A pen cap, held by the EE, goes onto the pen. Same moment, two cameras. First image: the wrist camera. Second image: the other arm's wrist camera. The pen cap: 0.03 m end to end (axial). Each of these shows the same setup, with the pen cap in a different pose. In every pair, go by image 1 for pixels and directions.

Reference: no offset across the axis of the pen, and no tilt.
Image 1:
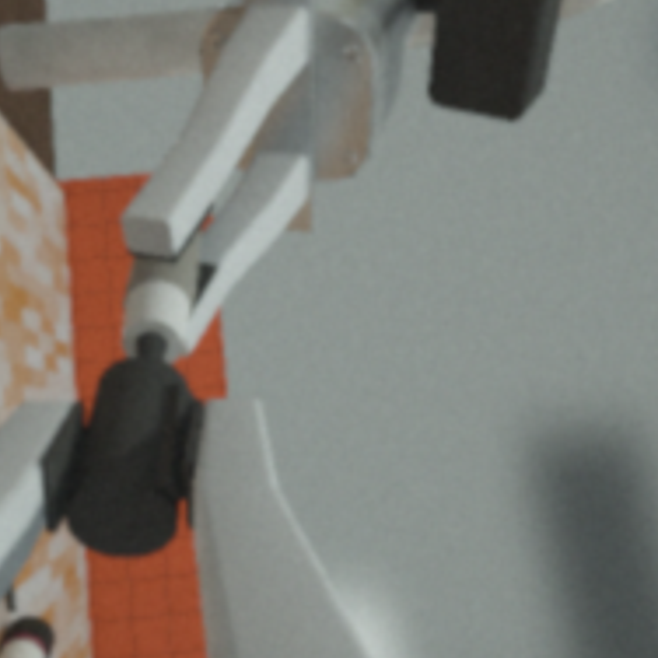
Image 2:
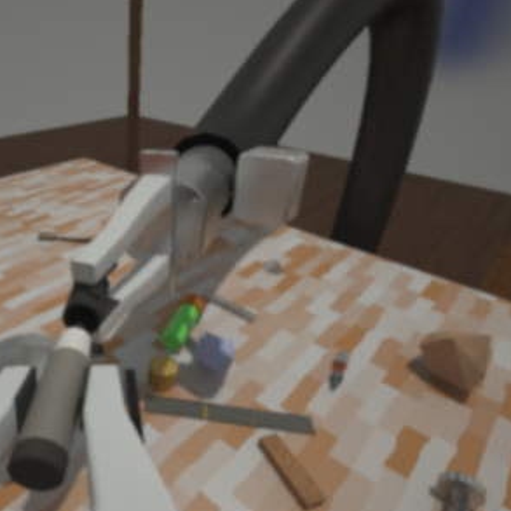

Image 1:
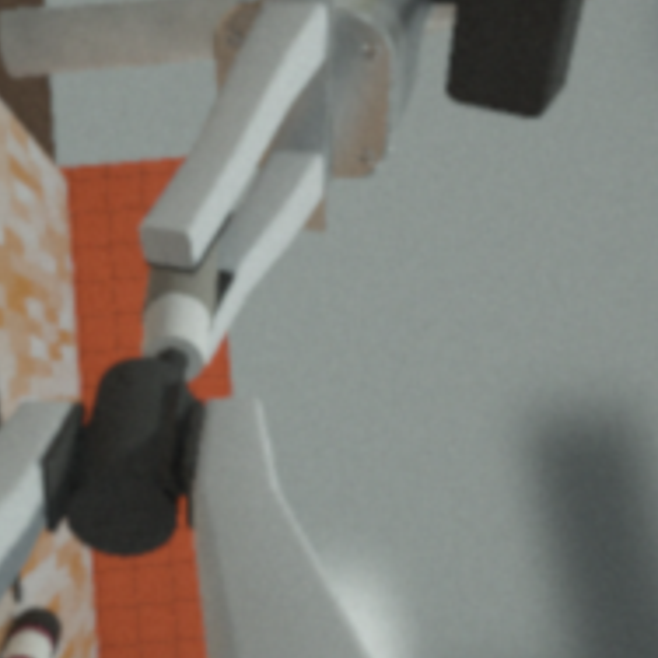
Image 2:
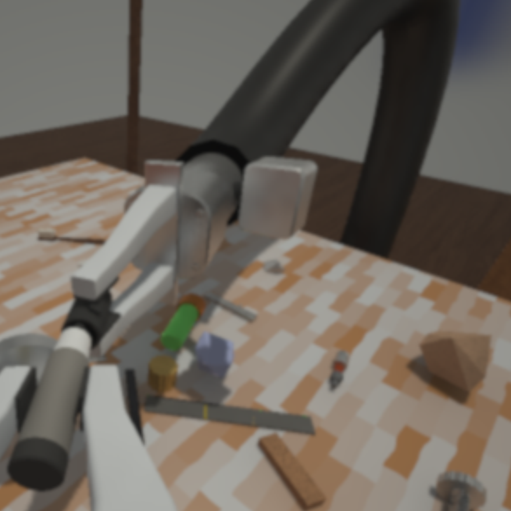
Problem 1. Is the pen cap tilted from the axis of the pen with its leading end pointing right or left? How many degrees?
1° right
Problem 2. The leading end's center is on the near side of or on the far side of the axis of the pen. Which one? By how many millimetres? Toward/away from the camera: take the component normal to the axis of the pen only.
0.8 mm to the far side
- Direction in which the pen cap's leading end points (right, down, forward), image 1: [-0.01, -0.53, 0.85]
